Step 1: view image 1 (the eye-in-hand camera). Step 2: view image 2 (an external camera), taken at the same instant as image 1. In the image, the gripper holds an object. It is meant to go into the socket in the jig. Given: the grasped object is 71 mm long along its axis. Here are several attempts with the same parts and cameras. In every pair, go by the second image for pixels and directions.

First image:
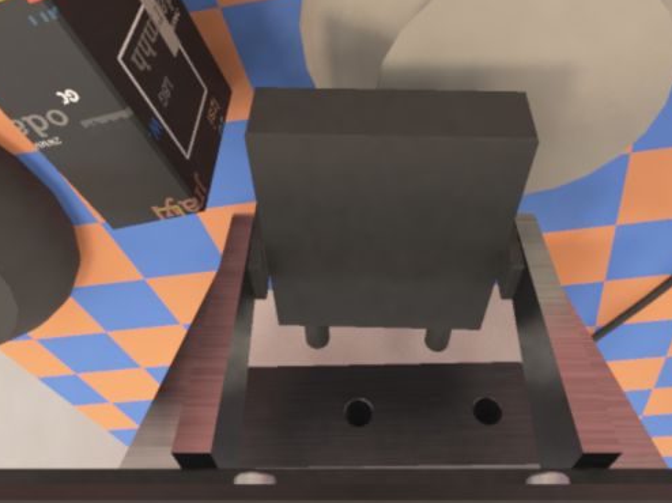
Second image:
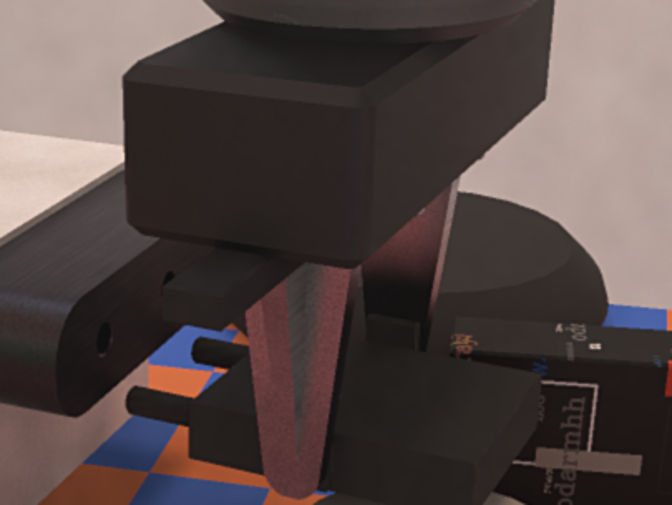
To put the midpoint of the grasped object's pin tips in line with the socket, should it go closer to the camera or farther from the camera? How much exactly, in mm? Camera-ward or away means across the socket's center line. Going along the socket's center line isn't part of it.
Closer, 16 mm

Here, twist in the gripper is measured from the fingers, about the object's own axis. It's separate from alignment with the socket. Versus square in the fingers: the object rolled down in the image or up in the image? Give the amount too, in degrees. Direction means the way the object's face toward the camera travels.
Up, 2°

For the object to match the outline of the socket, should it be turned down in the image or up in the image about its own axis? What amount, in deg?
Down, 1°

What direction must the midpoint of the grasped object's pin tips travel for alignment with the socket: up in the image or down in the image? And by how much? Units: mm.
Up, 11 mm

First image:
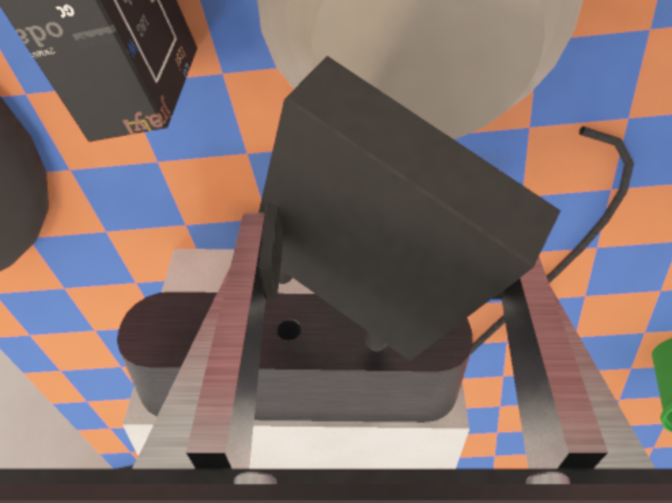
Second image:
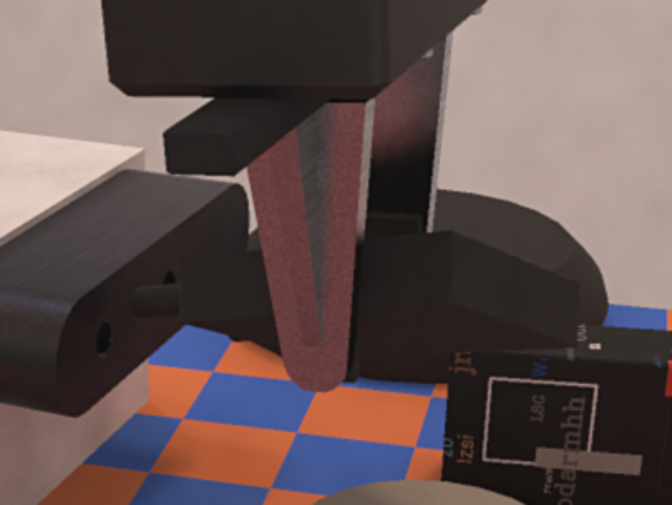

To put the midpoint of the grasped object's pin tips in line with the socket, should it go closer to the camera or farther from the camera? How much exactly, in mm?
Closer, 4 mm

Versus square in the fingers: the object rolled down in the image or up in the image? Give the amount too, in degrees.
Up, 32°

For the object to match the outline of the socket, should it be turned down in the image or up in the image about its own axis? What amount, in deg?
Down, 30°

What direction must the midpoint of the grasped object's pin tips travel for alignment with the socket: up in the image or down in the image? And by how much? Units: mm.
Down, 1 mm

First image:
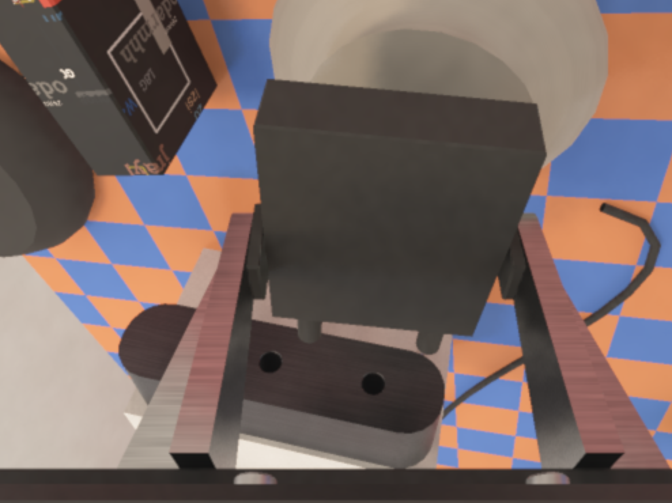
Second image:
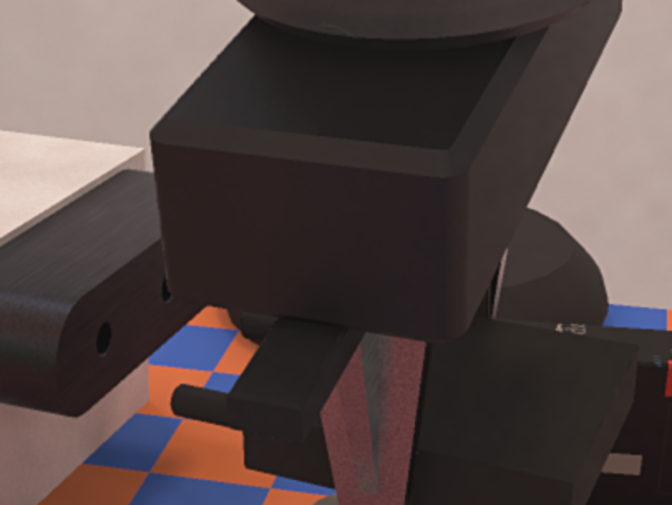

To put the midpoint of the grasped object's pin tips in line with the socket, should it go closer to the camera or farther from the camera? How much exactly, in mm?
Farther, 10 mm

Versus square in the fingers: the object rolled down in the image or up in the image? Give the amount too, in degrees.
Up, 5°

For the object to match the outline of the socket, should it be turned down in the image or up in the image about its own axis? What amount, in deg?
Up, 8°

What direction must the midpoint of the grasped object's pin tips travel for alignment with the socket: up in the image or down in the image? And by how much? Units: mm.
Up, 6 mm

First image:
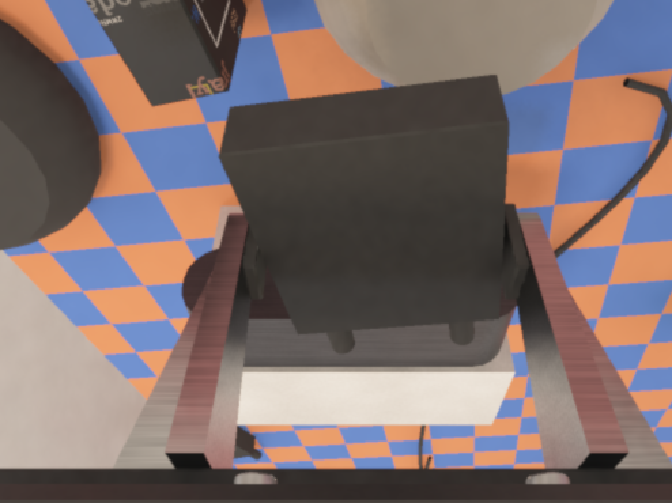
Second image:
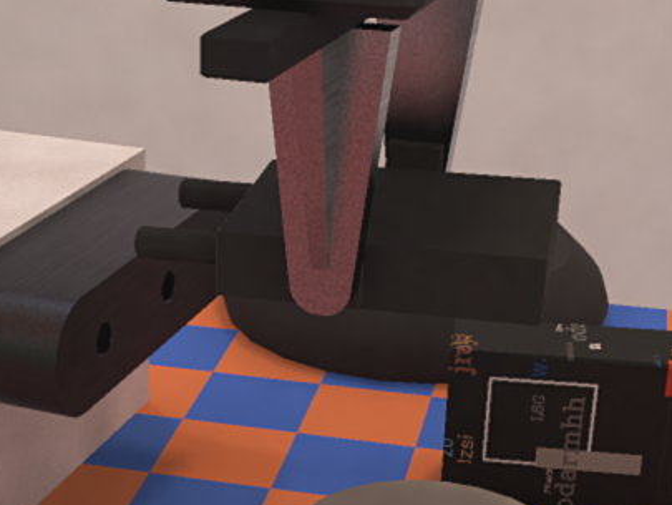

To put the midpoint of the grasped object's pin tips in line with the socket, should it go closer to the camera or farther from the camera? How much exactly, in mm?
Farther, 8 mm

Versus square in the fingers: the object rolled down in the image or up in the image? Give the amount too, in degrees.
0°

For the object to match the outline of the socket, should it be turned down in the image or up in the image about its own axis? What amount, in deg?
0°

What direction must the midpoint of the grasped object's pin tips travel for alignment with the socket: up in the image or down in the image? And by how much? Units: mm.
Down, 18 mm

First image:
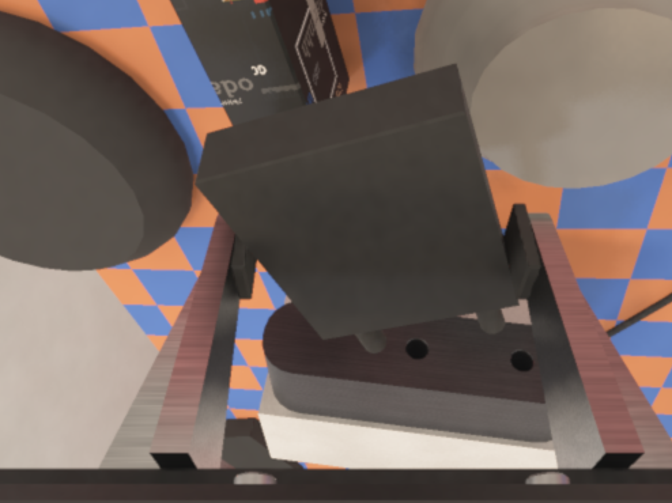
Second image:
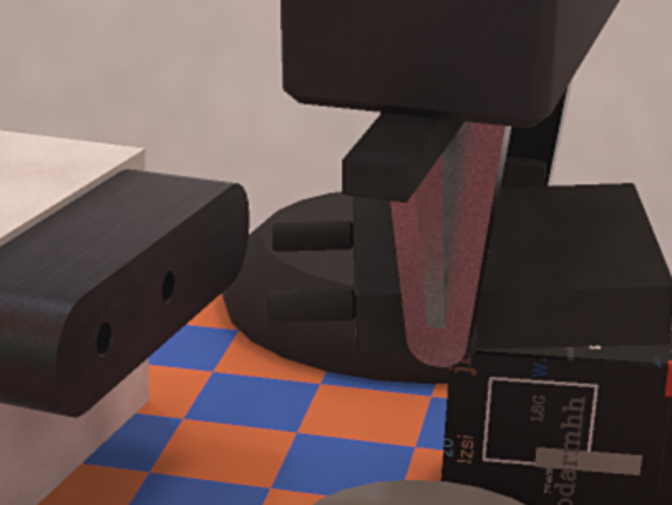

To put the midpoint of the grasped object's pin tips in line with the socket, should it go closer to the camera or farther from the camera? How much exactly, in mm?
Closer, 8 mm

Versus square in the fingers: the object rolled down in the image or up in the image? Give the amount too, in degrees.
0°

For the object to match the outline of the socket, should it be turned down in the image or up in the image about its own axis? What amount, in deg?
Up, 7°

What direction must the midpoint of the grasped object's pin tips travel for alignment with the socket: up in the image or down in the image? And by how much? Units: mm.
Down, 12 mm
